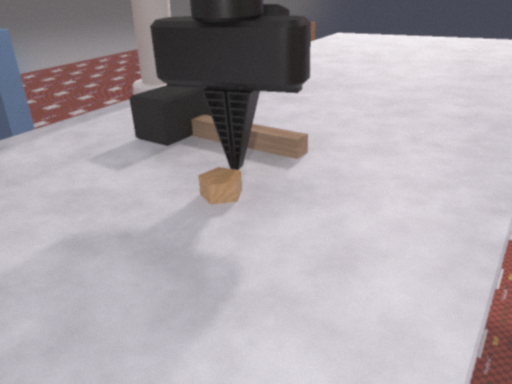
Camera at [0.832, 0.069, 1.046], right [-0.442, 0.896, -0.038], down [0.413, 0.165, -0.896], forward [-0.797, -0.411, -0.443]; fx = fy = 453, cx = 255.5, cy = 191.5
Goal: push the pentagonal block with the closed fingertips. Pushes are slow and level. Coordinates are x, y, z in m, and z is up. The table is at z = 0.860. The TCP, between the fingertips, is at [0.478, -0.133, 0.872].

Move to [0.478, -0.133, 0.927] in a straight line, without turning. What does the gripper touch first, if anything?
Nothing
